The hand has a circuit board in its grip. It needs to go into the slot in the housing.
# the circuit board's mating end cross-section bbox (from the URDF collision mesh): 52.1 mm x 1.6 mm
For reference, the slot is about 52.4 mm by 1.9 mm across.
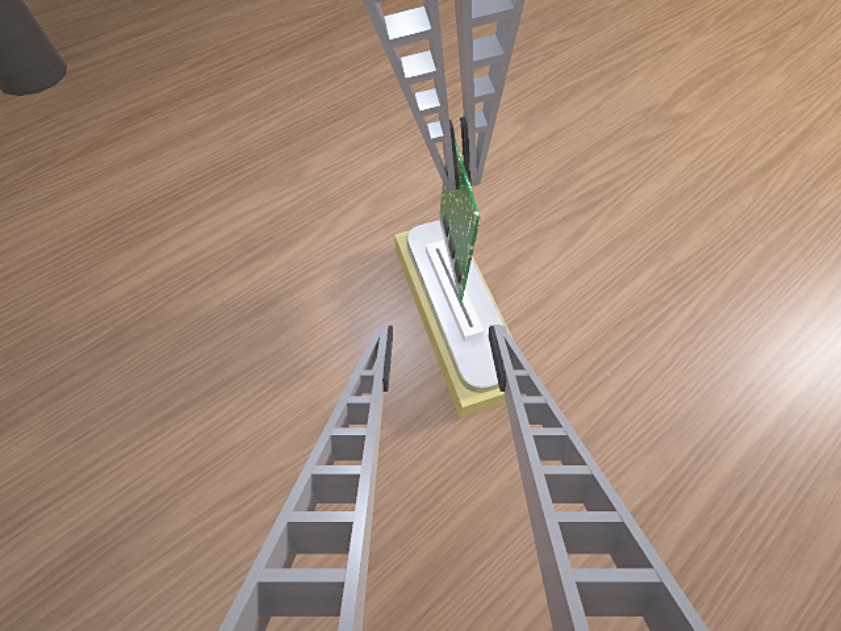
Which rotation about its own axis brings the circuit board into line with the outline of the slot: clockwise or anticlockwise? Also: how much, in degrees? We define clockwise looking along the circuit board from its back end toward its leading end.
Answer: anticlockwise, 8.8°

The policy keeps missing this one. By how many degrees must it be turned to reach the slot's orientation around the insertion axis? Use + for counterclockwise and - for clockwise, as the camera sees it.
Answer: 8.8°

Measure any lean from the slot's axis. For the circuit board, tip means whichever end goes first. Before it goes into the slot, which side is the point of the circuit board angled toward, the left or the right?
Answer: It's angled toward the left.

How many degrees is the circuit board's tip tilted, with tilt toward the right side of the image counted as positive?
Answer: -1.5°

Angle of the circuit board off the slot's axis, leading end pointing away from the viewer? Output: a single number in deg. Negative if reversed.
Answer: -0.7

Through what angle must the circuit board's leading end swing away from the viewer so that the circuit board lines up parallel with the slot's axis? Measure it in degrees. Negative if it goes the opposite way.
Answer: 0.7

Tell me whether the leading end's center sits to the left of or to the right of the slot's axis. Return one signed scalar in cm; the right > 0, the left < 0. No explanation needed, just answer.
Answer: -0.33

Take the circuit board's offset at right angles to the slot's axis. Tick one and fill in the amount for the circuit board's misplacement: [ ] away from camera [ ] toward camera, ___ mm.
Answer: Away from camera, 6.4 mm

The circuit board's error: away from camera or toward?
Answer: Away from the camera.
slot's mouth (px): [453, 285]
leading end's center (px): [450, 257]
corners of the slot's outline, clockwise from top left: [435, 248], [438, 248], [473, 325], [469, 326]
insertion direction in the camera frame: [-0.01, 0.50, 0.87]
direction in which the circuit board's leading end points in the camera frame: [-0.04, 0.50, 0.86]
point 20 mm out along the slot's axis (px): [456, 262]
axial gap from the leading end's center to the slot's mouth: 1.51 cm
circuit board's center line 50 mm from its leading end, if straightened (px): [457, 184]
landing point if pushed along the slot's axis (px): [448, 274]
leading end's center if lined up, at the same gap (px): [455, 268]
